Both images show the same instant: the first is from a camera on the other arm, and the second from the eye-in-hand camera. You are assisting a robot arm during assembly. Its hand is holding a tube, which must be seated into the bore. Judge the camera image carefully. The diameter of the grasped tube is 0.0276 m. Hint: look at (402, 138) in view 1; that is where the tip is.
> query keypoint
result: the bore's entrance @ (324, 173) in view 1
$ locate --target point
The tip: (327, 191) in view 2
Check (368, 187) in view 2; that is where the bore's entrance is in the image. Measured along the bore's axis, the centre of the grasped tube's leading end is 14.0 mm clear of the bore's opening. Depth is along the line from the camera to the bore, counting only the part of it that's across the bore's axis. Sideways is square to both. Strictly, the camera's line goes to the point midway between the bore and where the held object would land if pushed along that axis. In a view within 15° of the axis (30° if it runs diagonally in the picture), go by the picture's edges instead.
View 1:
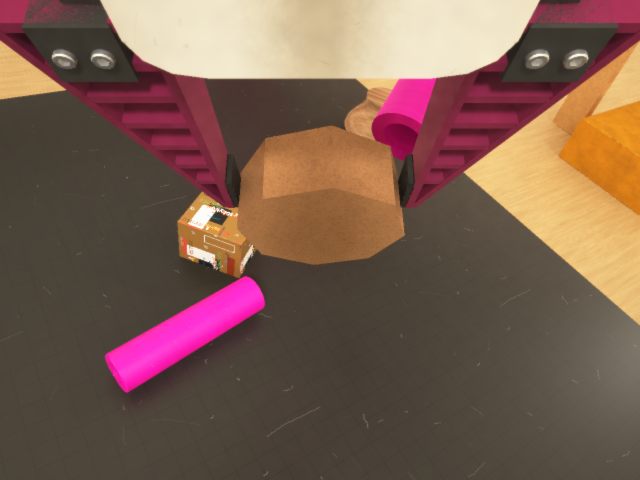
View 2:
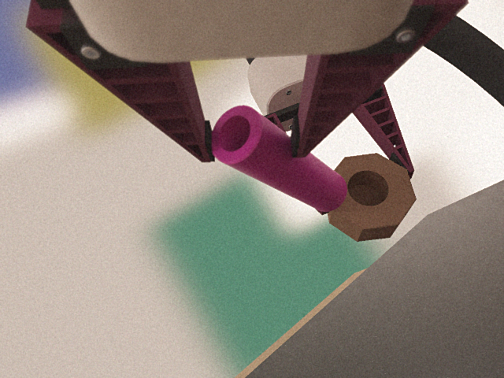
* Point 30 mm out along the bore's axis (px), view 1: (323, 113)
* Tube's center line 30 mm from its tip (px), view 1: (432, 87)
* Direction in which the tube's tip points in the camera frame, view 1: [-0.48, 0.80, -0.36]
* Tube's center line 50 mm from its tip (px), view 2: (293, 170)
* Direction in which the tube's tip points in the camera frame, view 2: [0.54, 0.24, 0.81]
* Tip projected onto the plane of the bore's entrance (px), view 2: (325, 200)
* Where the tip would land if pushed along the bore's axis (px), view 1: (405, 168)
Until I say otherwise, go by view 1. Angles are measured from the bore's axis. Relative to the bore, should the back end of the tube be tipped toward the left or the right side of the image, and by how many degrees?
Toward the left side, 29 degrees
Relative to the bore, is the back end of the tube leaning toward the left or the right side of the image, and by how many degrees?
Toward the right side, 29 degrees
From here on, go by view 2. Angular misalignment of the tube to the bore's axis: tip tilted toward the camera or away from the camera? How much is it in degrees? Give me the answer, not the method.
Away, 19 degrees
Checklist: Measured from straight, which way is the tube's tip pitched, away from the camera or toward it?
The tip is pitched 19° away from the camera.
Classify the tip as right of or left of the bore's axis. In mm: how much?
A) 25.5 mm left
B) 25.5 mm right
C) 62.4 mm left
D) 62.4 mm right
A
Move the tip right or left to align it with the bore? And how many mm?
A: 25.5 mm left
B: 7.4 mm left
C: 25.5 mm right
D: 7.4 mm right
C
